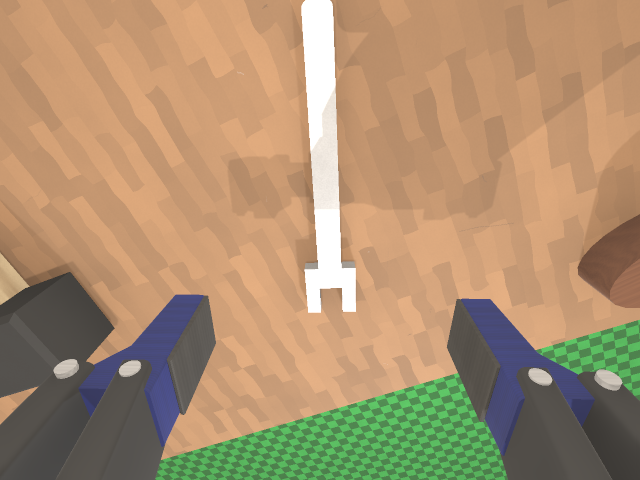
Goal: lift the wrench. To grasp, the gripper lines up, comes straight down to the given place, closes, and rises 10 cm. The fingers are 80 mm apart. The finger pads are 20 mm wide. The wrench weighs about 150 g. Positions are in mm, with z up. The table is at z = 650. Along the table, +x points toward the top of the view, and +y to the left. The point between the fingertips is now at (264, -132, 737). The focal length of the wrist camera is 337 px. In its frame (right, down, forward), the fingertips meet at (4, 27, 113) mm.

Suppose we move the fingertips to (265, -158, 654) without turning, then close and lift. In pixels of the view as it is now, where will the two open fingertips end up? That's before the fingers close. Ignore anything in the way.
(305, 225) and (449, 226)

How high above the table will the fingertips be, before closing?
4 mm

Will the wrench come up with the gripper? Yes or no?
Yes
